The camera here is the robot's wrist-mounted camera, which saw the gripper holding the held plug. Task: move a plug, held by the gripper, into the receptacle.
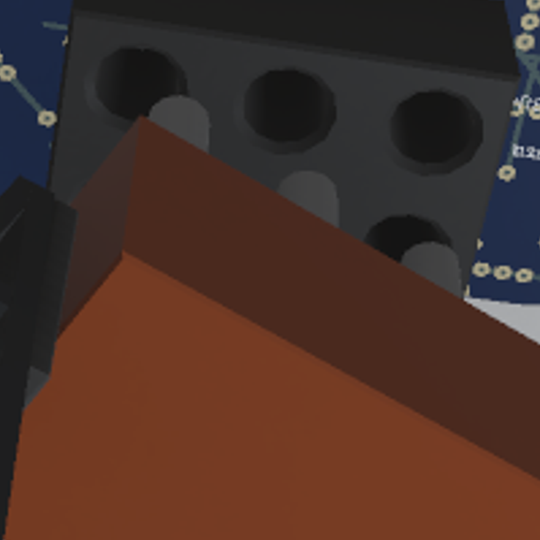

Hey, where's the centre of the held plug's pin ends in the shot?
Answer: (263, 246)

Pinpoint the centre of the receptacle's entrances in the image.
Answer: (272, 173)

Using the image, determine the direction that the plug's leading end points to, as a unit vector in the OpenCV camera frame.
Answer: [0.01, -0.45, 0.89]

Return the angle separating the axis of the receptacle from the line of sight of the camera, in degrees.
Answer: 32.9°

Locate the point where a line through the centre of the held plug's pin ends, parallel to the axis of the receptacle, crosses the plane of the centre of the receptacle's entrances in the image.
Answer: (264, 209)

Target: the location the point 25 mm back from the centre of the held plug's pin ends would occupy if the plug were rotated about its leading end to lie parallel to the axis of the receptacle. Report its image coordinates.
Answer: (258, 462)

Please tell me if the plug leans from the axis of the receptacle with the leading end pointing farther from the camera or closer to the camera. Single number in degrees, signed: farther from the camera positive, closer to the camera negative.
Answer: -2.3

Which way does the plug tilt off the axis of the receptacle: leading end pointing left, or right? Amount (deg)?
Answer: Right, 0.3°

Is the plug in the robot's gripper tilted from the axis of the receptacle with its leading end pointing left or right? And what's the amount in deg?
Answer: Right, 0.3°

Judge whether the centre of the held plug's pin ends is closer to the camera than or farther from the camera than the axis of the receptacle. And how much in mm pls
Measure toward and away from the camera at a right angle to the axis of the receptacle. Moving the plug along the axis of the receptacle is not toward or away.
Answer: Farther, 3.5 mm

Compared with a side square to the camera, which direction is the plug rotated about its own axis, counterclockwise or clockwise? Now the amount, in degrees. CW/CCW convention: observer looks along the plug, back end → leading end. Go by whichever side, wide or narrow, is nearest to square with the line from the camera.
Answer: Clockwise, 33.2°

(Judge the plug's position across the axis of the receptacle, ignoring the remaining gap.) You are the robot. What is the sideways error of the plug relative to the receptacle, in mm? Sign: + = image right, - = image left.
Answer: -0.6 mm

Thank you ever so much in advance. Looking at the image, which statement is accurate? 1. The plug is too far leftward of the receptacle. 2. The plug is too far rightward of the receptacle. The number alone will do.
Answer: 1

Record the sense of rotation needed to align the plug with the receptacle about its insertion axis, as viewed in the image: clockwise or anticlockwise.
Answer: anticlockwise
